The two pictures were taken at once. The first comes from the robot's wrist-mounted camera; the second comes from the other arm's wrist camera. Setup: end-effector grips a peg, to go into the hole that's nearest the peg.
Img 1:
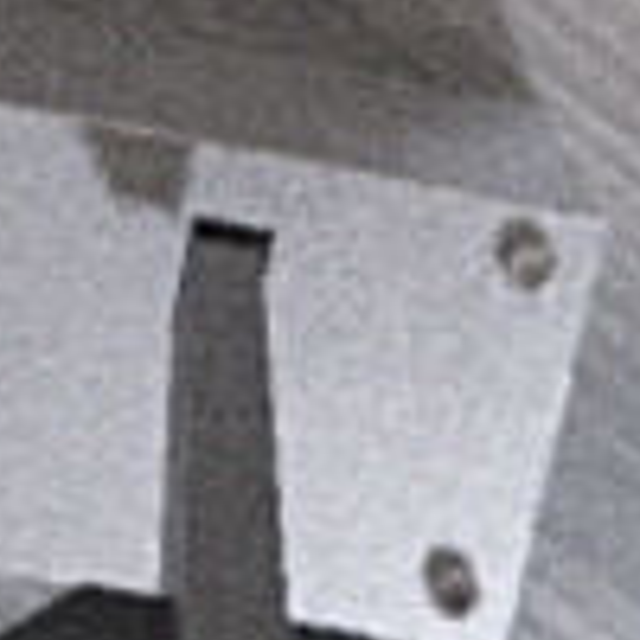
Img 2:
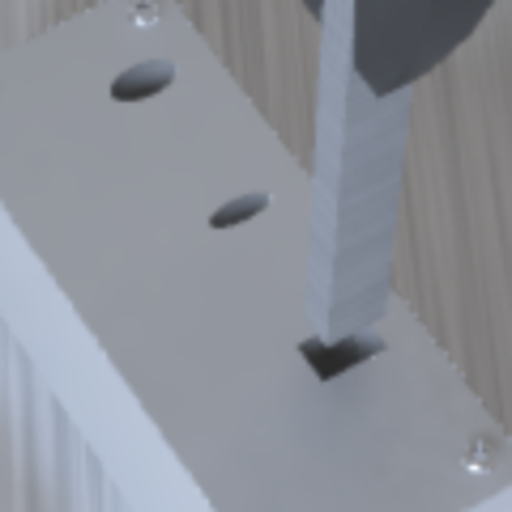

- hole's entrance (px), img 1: [222, 283]
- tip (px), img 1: [216, 301]
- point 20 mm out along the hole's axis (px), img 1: [226, 369]
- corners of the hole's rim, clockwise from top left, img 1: [193, 214], [276, 229], [250, 351], [168, 336]
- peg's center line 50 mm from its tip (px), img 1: [218, 579]
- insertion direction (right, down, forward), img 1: [-0.03, -0.20, 0.98]
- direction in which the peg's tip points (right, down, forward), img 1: [-0.02, -0.19, 0.98]
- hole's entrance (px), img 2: [342, 346]
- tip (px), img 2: [344, 317]
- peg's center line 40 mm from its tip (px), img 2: [360, 137]
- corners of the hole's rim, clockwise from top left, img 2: [295, 345], [360, 311], [388, 347], [322, 382]
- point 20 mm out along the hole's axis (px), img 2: [350, 267]
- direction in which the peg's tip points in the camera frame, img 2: [0.03, 0.41, 0.91]
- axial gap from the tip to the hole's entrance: 6.4 mm
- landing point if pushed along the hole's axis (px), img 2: [342, 341]
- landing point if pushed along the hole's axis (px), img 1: [215, 276]
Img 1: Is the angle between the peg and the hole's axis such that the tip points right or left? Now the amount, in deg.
right, 1°
